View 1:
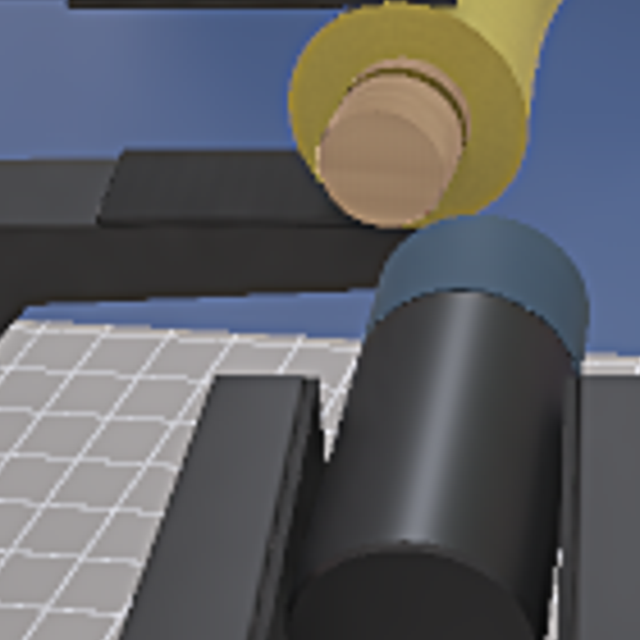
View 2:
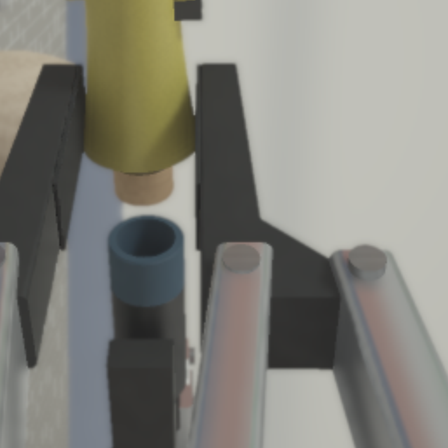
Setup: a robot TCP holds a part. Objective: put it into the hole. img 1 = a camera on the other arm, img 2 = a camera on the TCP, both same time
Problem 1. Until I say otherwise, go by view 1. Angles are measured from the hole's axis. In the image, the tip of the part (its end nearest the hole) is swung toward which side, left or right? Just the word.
left
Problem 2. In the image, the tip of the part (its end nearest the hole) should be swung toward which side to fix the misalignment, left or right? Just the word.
right
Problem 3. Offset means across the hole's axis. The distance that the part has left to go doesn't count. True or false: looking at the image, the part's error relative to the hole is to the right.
False
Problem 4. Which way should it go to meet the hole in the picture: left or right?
Right
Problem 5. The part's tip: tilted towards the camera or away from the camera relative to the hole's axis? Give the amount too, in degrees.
0°
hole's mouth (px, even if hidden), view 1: (483, 305)
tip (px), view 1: (381, 169)
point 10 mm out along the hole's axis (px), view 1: (497, 237)
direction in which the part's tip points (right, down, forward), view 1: [-0.14, 0.50, -0.85]
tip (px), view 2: (144, 191)
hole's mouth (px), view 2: (145, 237)
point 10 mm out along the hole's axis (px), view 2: (144, 196)
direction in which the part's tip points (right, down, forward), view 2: [0.04, 0.92, 0.40]
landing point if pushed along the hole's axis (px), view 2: (147, 272)
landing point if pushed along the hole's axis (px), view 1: (343, 289)
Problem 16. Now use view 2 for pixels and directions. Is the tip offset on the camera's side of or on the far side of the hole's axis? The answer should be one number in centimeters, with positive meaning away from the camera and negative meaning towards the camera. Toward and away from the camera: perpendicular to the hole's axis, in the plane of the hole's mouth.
-1.01
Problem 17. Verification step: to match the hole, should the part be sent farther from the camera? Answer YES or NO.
YES
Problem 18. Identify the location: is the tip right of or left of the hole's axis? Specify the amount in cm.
right, 0.01 cm
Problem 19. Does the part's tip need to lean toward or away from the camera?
It needs to lean away from the camera.
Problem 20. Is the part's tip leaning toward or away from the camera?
It's leaning toward the camera.
